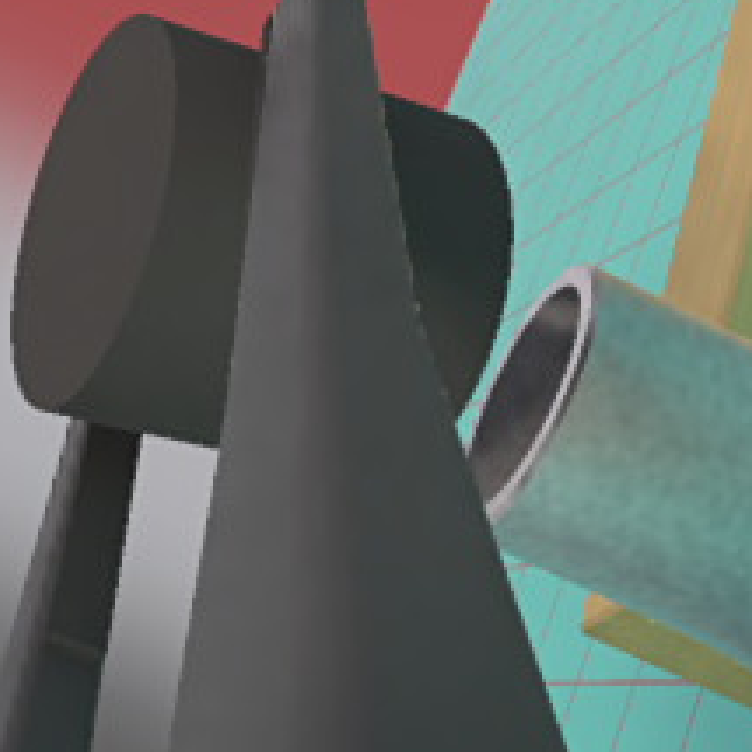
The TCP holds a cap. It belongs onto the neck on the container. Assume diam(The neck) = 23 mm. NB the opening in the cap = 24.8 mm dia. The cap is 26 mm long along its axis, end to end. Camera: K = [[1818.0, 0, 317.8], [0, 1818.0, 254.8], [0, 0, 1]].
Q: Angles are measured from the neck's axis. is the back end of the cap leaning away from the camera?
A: no

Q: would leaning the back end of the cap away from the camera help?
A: yes

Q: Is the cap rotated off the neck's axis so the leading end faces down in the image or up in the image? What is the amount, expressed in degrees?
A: up, 9 degrees
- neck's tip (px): (520, 395)
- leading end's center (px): (407, 298)
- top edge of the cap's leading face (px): (463, 118)
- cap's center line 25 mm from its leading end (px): (104, 214)
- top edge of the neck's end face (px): (580, 266)
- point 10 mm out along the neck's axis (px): (404, 342)
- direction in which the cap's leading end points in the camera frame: [0.87, 0.24, 0.43]
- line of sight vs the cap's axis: 62 degrees
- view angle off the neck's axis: 75 degrees
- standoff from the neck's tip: 11 mm
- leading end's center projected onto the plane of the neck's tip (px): (540, 360)
